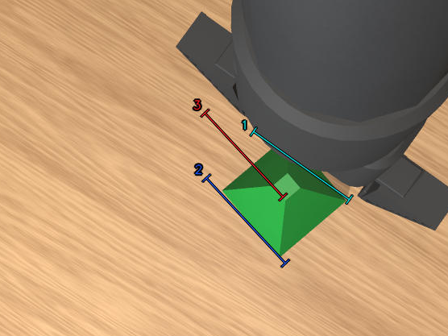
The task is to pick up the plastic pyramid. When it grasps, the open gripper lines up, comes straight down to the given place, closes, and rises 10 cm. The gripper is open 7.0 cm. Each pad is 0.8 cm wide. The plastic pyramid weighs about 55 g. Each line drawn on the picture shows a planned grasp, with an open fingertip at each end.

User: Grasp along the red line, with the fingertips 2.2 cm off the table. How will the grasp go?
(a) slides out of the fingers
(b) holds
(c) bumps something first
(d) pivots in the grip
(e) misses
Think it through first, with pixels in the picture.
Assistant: Open fingertips: [204, 113] and [283, 197]
Way in: a finger hits the plastic pyramid at [281, 195].
Answer: c
